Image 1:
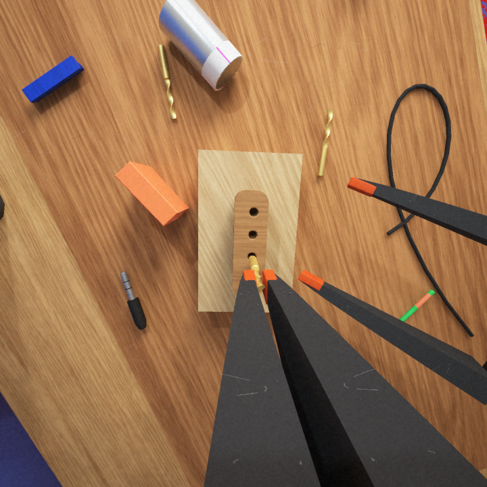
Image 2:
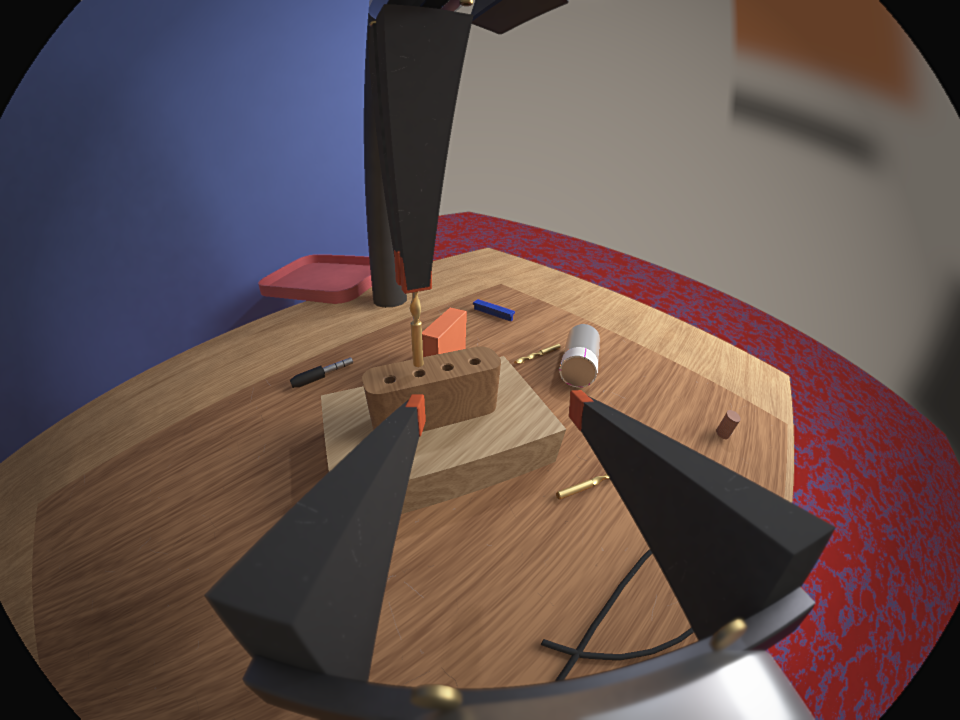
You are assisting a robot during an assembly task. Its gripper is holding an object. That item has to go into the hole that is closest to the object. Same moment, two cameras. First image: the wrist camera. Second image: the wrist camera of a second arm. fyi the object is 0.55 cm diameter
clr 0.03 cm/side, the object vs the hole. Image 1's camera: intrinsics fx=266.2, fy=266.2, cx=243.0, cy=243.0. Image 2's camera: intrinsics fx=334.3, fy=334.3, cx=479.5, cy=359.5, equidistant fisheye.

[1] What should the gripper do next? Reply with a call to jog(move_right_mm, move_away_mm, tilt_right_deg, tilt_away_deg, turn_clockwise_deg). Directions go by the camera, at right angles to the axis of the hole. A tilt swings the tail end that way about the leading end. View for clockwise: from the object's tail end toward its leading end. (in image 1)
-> jog(0.0, 0.0, 0, 0, 0)
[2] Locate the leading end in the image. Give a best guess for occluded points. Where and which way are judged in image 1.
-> (252, 259)
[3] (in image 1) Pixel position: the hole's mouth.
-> (251, 257)
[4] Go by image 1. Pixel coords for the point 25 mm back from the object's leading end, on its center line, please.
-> (255, 269)
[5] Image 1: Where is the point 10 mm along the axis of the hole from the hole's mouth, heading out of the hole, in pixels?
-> (252, 260)
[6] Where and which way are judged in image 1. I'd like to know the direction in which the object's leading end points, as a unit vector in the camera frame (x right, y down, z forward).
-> [-0.04, -0.20, 0.98]
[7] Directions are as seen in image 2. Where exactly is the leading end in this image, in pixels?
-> (418, 364)
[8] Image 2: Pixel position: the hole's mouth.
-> (418, 373)
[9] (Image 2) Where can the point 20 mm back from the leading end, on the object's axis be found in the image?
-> (416, 332)
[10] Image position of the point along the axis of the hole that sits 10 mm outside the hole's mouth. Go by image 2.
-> (417, 358)
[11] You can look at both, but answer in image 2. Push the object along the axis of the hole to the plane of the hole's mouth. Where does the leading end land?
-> (418, 373)
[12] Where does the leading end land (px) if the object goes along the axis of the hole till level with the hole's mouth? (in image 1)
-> (251, 257)
